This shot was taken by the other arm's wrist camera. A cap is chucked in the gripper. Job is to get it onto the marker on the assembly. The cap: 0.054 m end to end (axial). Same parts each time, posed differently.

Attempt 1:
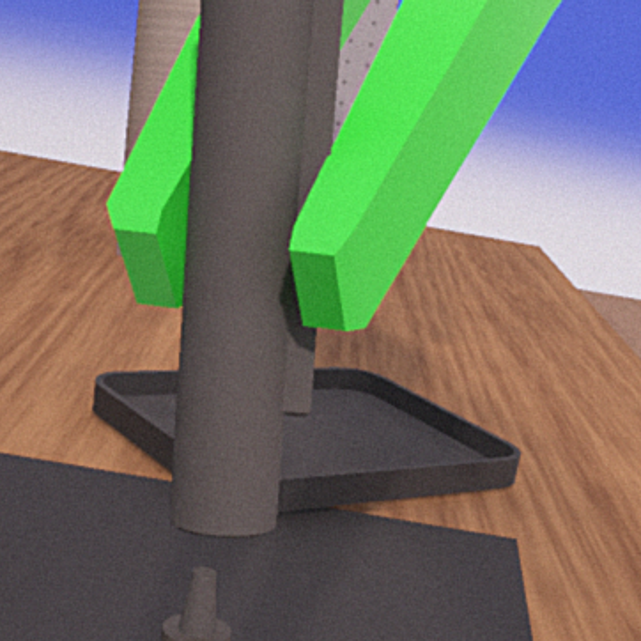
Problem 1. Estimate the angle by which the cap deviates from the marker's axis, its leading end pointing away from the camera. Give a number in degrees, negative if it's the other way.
-7
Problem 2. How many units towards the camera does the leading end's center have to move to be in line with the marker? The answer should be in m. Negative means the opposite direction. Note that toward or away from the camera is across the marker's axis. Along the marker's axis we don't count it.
0.0032
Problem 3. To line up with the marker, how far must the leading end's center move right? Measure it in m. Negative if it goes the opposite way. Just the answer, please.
-0.0010
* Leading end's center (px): [222, 524]
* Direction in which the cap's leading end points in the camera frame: [-0.11, 0.97, 0.21]
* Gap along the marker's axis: 0.0034 m

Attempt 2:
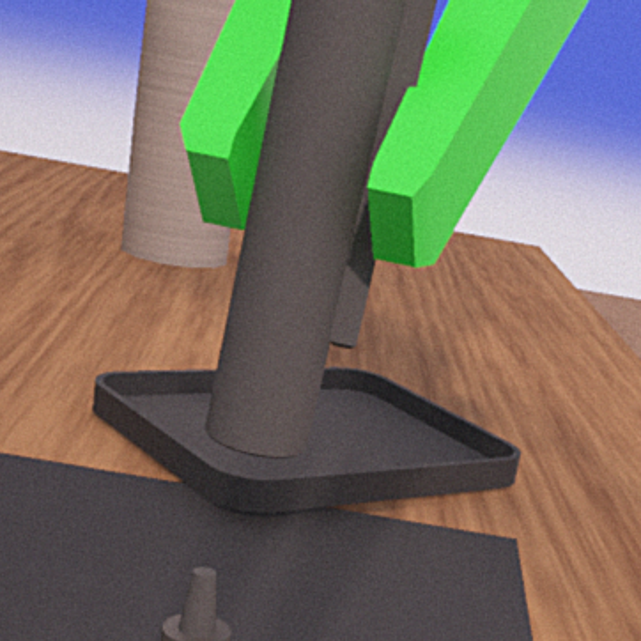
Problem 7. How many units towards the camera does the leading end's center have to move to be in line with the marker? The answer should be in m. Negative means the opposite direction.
0.0083
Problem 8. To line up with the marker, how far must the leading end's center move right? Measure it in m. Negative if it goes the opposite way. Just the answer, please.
-0.0029
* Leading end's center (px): [255, 439]
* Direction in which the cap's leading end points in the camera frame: [-0.25, 0.92, 0.31]
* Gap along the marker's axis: 0.0103 m
